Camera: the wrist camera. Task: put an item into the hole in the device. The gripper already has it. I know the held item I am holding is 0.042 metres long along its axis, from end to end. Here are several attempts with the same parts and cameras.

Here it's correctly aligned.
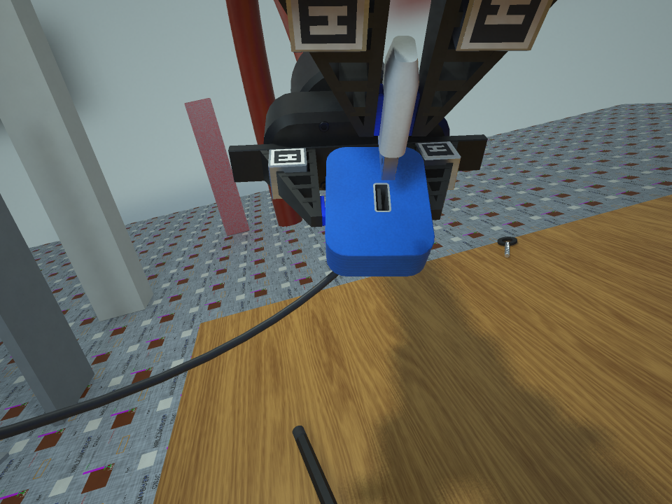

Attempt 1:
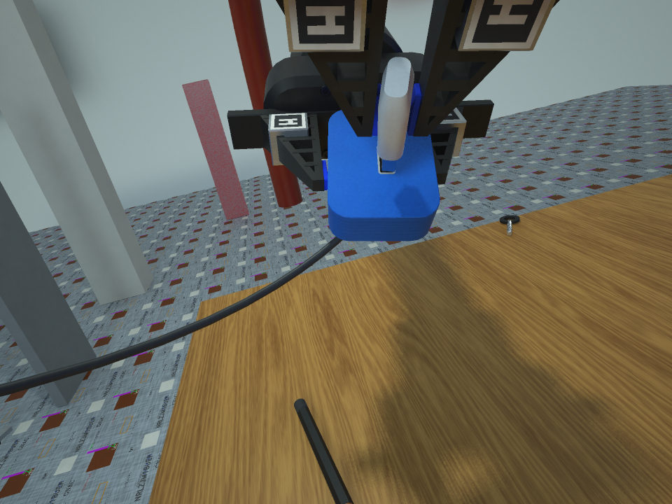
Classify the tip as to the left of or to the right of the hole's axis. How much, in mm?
right, 1.4 mm

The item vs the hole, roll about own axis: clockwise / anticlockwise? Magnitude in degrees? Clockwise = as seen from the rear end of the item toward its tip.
clockwise, 9.6 degrees

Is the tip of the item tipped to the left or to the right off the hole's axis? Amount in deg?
right, 2.1 degrees

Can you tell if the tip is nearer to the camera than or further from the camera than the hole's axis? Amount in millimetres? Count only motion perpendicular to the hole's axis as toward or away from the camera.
nearer, 4.2 mm

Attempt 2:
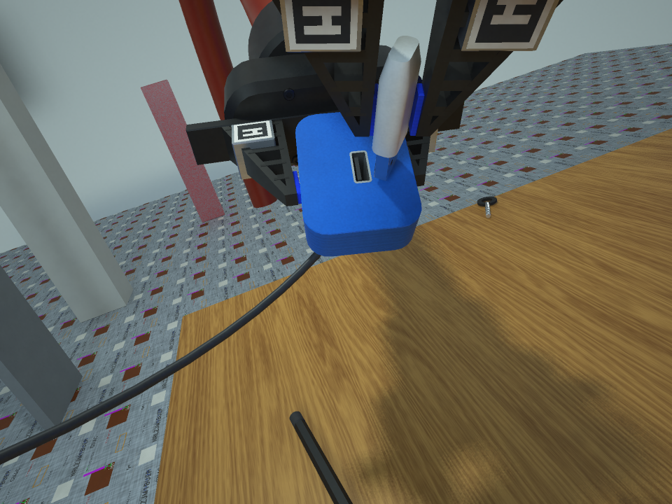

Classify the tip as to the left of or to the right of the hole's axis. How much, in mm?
right, 8.5 mm

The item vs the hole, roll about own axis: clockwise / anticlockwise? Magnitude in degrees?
clockwise, 29.4 degrees
